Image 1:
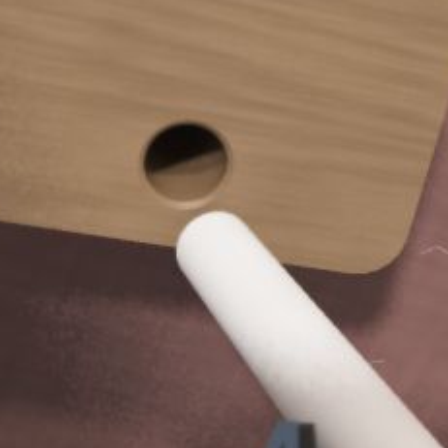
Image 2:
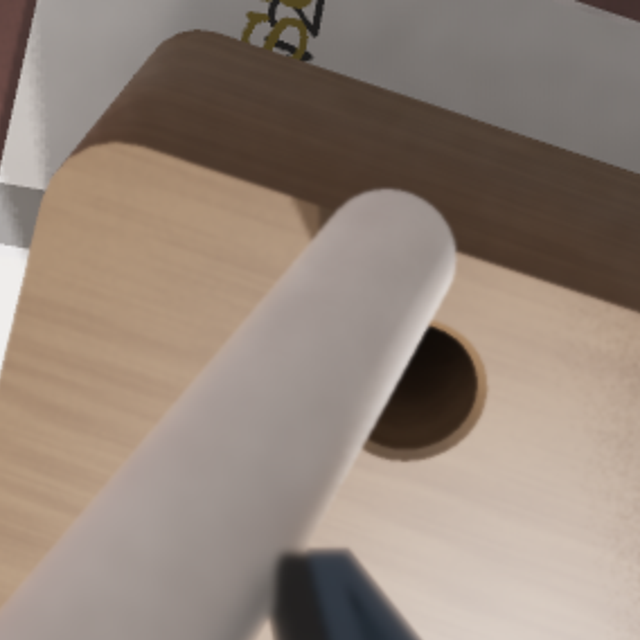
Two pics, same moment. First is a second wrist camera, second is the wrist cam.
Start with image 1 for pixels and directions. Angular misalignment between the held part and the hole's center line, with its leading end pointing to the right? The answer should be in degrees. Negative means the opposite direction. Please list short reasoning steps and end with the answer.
Leading end at (211, 245)
50 mm back along its center line: (328, 393)
If it were straight, that would be at (254, 413)
The difference has a component of 76.7 px to the right
At about 7.67 px/mm, that's 76.7 / 7.67 = 10.0 mm
Its tail end leans asin(10.0 / 50) = 12° that way, so its leading end points to the left
Answer: -12
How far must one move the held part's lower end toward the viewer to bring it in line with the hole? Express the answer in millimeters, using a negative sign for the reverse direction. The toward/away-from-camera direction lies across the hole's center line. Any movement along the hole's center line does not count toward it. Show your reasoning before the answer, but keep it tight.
Image 1: leading end at (211, 245), hole at (186, 165)
Image 2: leading end at (389, 254), hole at (407, 391)
Let g be the gap along the axis, d the offset away from image 1's camera, and s the offset to the right in image 1
s ≈ 0.9 mm
In image 1 it looks 14.2 mm out along the axis: 0.38 g + 0.92 d - 0.01 s = 14.2
In image 2 it looks -13.0 mm out along the axis: 0.39 g - 0.92 d + 0.06 s = -13.0
Solving: g = 1.5 mm, d = 14.8 mm
Answer: 14.8
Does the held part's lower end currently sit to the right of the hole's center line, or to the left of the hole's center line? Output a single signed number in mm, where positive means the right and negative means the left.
0.9
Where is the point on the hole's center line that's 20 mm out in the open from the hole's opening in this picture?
(198, 215)
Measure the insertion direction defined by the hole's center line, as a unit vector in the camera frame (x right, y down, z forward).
[-0.16, -0.37, 0.92]
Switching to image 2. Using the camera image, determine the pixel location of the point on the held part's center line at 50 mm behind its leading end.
(228, 489)
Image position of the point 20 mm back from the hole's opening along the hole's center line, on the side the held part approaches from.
(407, 480)
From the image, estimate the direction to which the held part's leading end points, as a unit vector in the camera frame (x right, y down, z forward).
[0.37, -0.52, 0.77]
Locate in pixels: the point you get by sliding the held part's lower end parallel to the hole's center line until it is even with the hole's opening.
(389, 250)
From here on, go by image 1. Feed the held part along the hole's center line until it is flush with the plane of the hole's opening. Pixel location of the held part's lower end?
(211, 242)
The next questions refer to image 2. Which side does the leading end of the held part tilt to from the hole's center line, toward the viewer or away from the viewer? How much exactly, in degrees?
0°
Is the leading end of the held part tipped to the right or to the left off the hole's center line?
right
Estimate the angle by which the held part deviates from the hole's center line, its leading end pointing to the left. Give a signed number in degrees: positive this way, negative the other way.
-12
